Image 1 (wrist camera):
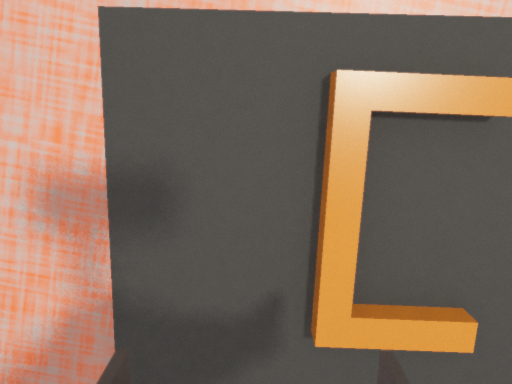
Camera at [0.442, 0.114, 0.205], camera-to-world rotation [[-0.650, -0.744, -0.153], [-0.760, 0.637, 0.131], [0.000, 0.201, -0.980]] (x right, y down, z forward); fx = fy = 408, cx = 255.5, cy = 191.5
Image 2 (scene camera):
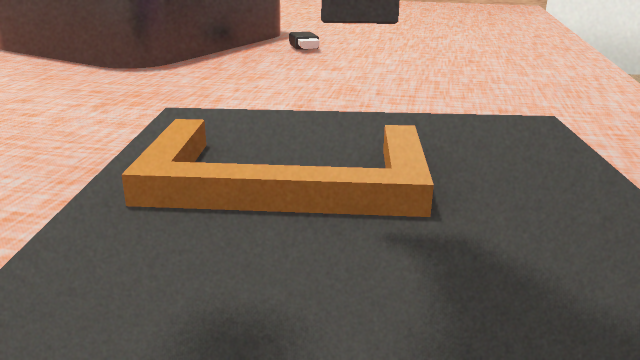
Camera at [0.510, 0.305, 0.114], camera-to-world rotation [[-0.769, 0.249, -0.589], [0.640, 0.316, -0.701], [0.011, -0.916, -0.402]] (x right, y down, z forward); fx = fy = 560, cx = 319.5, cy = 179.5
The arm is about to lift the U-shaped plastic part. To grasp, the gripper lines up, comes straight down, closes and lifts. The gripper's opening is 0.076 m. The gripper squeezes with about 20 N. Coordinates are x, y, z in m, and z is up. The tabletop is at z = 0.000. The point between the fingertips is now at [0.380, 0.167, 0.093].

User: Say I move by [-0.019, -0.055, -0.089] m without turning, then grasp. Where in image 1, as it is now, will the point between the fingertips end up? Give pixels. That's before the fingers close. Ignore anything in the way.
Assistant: [360, 228]

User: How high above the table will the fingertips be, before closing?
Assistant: 0.004 m

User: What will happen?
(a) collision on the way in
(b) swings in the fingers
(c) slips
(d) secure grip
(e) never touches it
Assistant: d
